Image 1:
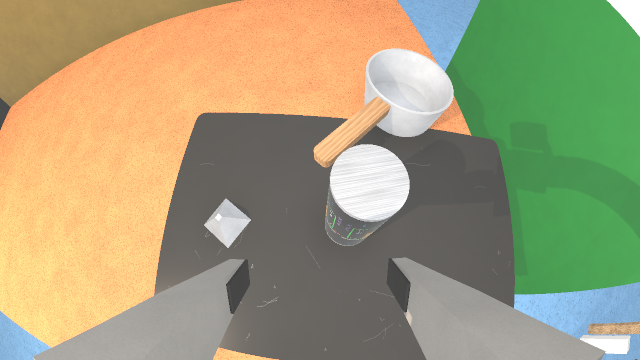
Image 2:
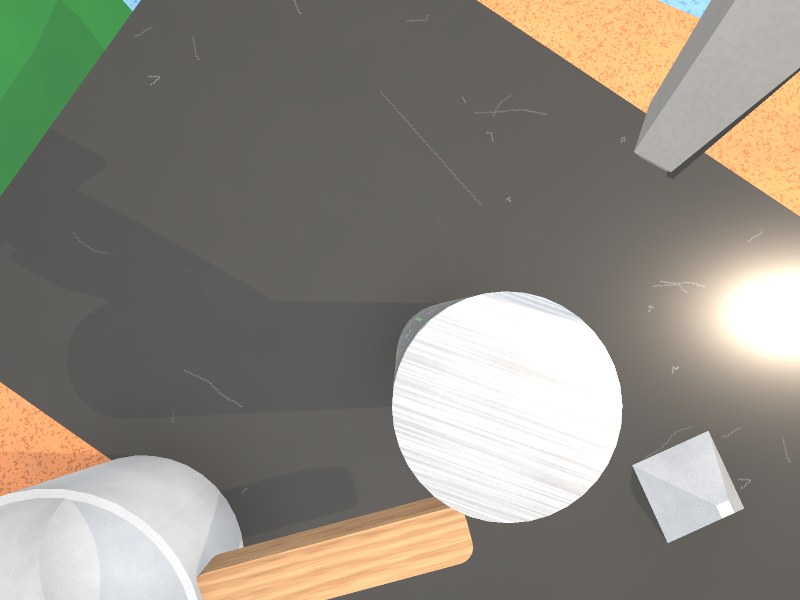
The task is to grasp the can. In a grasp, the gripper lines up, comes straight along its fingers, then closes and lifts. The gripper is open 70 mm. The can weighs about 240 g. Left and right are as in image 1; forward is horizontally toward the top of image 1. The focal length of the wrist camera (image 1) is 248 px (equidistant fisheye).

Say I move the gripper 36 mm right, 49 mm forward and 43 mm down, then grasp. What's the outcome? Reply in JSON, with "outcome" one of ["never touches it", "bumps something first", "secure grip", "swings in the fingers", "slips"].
{"outcome": "secure grip"}

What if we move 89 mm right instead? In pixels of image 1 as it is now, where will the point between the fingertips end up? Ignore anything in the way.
[475, 261]

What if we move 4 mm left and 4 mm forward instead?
[309, 266]

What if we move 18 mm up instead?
[318, 273]

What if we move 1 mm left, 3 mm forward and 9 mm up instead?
[316, 266]

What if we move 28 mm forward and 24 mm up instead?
[318, 207]

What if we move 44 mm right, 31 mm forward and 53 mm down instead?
[377, 230]

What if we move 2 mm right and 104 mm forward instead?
[322, 103]

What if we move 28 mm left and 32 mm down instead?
[274, 273]
